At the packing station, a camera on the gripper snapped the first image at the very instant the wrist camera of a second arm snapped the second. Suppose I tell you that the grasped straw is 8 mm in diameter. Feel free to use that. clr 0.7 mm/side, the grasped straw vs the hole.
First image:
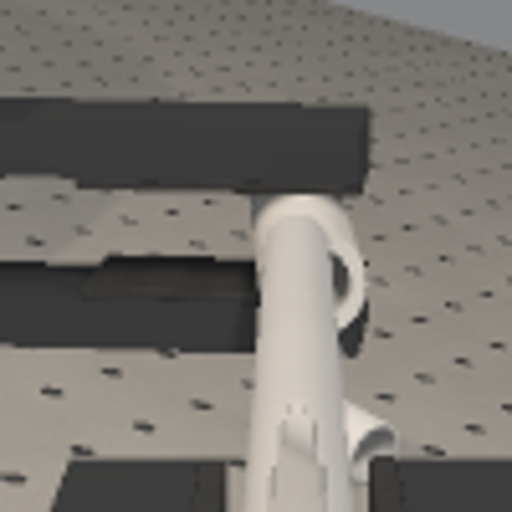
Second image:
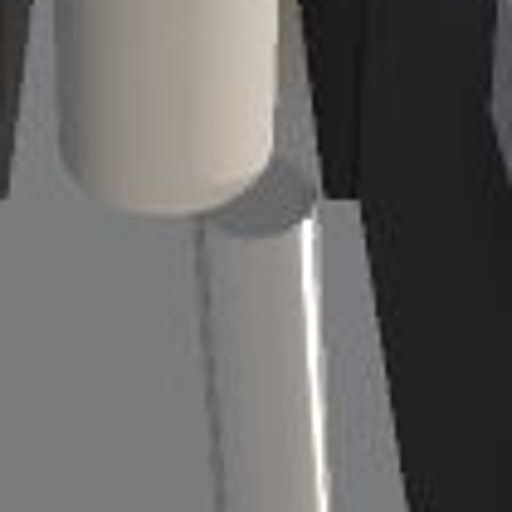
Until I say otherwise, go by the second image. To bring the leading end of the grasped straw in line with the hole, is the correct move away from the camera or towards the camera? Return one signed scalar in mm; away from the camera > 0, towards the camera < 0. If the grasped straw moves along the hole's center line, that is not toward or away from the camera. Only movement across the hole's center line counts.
2.0
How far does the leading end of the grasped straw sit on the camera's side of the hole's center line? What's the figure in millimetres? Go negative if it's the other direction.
2.0
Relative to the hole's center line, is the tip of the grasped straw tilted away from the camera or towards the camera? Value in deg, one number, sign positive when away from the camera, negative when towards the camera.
3
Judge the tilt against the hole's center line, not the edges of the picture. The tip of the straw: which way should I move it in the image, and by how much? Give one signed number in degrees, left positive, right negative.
-4°
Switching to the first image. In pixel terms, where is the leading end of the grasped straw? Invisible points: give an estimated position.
(297,246)
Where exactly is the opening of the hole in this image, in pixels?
(313,284)
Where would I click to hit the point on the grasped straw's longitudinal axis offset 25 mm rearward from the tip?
(297,286)
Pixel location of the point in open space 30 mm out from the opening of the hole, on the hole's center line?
(329,354)
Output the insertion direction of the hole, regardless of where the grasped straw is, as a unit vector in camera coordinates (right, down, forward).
[-0.08, -0.41, 0.91]
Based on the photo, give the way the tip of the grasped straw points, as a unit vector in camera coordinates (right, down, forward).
[-0.03, -0.35, 0.93]
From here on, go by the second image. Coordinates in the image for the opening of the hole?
(165,135)
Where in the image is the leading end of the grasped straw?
(253,194)
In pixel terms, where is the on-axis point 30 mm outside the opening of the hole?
(165,454)
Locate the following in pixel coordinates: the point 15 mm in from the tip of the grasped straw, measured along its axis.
(263,369)
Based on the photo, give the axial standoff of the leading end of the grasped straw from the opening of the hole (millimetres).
2.9
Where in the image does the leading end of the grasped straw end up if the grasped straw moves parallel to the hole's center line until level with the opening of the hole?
(254,160)
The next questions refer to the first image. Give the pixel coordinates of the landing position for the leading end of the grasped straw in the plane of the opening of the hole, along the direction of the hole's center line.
(296,240)
